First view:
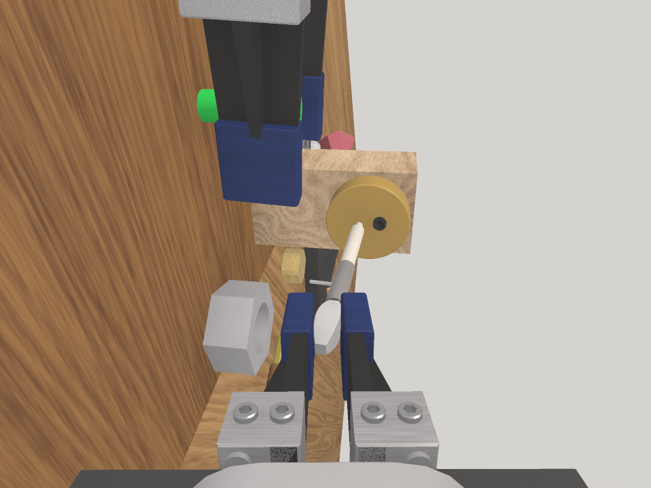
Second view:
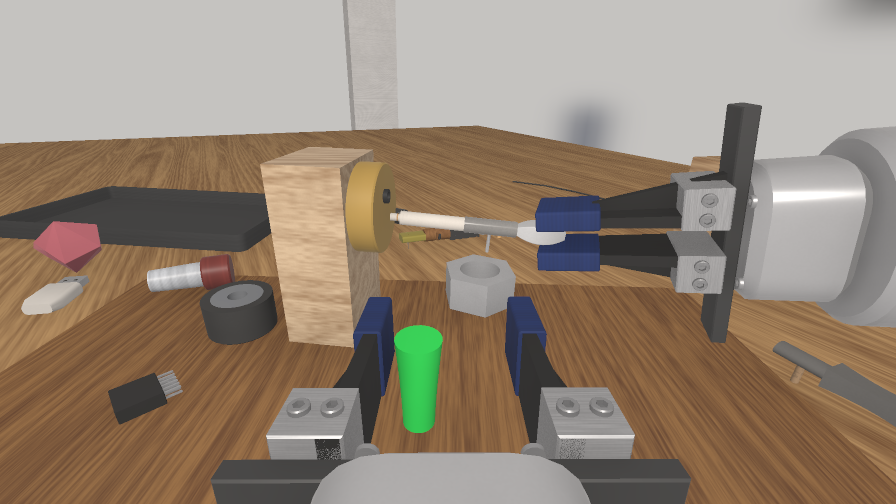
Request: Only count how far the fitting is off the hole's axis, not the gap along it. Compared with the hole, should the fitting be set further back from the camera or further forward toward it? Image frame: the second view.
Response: Further forward
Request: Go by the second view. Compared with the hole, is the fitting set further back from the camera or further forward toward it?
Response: Further back
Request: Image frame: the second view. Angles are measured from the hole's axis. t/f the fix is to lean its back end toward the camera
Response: true
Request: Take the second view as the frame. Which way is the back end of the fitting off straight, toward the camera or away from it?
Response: Away from the camera, by 5°.
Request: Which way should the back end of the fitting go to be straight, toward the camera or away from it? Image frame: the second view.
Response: Toward the camera, by 5°.
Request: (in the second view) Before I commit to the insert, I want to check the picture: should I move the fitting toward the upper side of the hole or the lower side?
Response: Move it toward the upper side in the picture.
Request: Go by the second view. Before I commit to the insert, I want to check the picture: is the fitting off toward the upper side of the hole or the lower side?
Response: It's off toward the lower side in the picture.
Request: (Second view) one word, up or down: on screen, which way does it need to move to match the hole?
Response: up
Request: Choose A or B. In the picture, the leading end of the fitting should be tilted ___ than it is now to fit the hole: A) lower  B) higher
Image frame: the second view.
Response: A
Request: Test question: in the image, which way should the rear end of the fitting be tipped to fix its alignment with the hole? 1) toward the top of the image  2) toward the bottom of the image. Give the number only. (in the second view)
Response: 1
